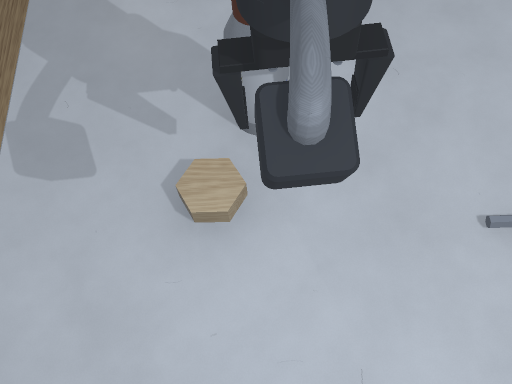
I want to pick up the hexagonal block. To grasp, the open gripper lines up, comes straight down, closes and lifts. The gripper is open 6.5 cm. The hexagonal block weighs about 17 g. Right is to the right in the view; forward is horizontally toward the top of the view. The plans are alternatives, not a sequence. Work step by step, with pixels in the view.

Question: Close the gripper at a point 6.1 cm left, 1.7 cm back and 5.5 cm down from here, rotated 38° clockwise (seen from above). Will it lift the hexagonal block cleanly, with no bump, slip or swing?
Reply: Open fingertips: [177, 164] and [251, 204]
Their height above the table: 1.3 cm
Way in: clear.
The fingers overlap it by 0.3 cm from their tips.
Width at the pads: 4.4 cm
Once gripped, the pads press on it head-on.
Weight: about 17 g
Center of mass: [212, 190], 0.3 cm horizontally from the middle of where it's gripped
The pads can hold that.
Answer: Yes.

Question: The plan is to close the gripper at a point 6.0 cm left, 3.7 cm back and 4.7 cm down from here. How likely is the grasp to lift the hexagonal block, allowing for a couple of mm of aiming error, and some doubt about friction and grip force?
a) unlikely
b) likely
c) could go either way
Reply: Open fingertips: [165, 208] and [259, 198]
Their height above the table: 2.1 cm
Way in: clear.
Between the pads: nothing. They close 0.5 cm short of it.
Answer: a

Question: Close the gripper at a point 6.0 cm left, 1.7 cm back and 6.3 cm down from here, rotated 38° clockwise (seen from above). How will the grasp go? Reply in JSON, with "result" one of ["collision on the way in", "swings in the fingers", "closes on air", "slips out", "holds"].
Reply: Open fingertips: [180, 170] and [252, 210]
Their height above the table: 0.5 cm
Way in: clear.
The fingers overlap it by 1.2 cm from their tips.
Width at the pads: 4.4 cm
Once gripped, the pads press on it head-on.
Weight: about 17 g
Center of mass: [212, 190], 0.3 cm horizontally from the middle of where it's gripped
The pads can hold that.
Answer: {"result": "holds"}
